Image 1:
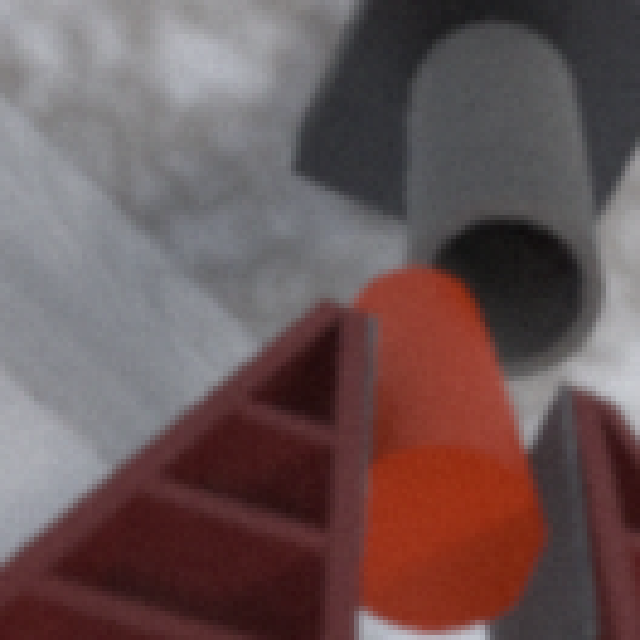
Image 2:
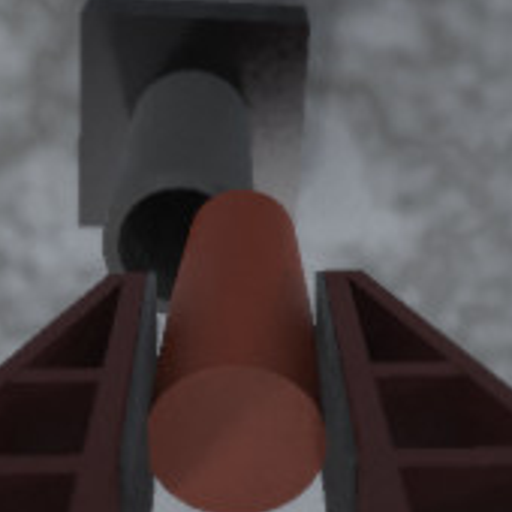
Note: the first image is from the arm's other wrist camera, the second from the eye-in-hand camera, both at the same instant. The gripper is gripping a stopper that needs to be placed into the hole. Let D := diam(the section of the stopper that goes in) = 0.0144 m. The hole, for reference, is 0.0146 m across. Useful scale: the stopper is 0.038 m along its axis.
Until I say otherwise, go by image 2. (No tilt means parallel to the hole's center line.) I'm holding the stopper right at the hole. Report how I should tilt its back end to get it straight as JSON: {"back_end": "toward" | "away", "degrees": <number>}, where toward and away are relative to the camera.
{"back_end": "toward", "degrees": 5}
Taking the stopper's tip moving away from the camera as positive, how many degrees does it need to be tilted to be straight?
5°
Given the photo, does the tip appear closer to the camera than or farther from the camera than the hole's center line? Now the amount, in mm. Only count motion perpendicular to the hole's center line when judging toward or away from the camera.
3.9 mm closer
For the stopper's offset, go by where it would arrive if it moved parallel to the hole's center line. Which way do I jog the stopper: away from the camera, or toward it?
away
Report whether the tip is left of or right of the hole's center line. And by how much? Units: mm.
7.2 mm right
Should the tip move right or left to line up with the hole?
Left
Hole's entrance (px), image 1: (504, 291)
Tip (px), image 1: (413, 330)
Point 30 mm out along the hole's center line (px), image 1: (515, 460)
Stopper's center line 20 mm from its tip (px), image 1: (424, 429)
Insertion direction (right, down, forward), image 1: [0.00, -0.51, 0.86]
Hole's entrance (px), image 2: (179, 245)
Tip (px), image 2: (243, 237)
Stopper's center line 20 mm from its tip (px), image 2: (239, 330)
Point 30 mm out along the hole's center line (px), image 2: (168, 366)
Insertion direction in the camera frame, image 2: [-0.02, -0.33, 0.94]
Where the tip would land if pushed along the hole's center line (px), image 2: (242, 216)
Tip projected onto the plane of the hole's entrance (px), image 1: (414, 297)
